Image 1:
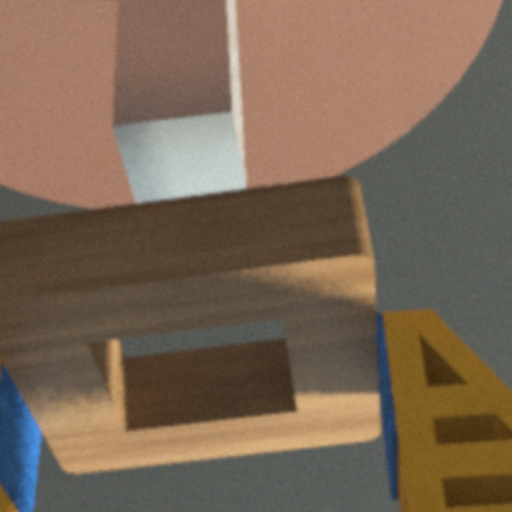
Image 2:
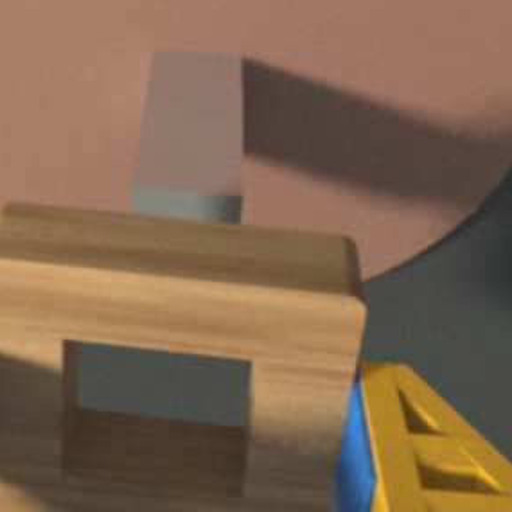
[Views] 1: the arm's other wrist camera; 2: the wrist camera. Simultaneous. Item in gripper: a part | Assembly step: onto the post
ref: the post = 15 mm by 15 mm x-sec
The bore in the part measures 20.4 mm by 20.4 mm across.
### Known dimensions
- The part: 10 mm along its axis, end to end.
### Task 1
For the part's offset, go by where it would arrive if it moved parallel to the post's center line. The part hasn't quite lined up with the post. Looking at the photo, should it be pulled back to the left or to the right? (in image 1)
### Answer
It should be pulled back to the left.

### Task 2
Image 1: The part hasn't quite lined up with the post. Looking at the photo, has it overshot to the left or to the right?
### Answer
It has overshot to the right.

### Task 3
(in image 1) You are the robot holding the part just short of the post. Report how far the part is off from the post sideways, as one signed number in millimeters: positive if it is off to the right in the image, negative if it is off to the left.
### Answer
+1 mm

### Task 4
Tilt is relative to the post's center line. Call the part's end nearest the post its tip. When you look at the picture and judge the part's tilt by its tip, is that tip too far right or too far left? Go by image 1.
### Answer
The tip is too far left.

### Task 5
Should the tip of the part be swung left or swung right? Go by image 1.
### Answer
It should be swung right.
